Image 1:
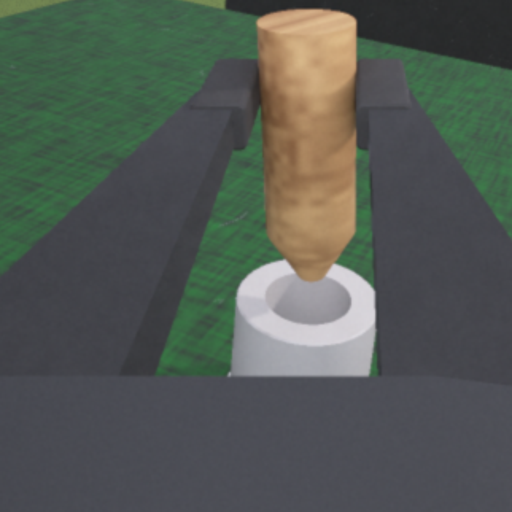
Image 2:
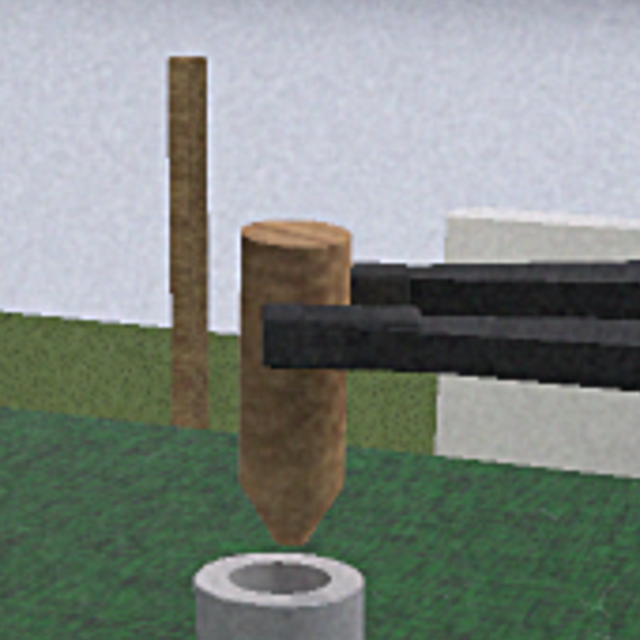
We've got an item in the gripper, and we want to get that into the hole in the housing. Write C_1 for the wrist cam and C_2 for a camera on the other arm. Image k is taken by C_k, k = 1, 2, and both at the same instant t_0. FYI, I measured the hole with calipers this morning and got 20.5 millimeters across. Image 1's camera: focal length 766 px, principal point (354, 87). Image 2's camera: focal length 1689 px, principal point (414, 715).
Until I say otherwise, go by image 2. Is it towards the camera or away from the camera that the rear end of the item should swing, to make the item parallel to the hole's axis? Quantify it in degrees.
away, 6.6 deg
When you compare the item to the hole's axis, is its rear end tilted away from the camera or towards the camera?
towards
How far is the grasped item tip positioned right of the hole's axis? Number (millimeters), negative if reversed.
2.0
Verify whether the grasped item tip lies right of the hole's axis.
yes
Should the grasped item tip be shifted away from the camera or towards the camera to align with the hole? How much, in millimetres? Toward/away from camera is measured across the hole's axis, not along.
towards, 0.2 mm
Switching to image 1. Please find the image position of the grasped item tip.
(312, 273)
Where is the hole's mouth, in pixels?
(308, 297)
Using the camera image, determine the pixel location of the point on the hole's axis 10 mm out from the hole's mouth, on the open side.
(312, 260)
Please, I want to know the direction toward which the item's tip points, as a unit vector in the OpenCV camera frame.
[0.00, 0.94, 0.34]
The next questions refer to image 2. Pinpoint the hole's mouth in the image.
(279, 577)
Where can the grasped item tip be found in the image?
(290, 539)
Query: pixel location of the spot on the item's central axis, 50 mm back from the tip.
(295, 286)
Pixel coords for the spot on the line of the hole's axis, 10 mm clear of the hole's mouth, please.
(280, 528)
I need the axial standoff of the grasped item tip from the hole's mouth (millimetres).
7.8 mm
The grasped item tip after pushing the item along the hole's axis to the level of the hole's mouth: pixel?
(290, 577)
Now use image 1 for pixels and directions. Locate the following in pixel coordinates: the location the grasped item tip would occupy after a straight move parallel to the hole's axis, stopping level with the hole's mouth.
(308, 302)
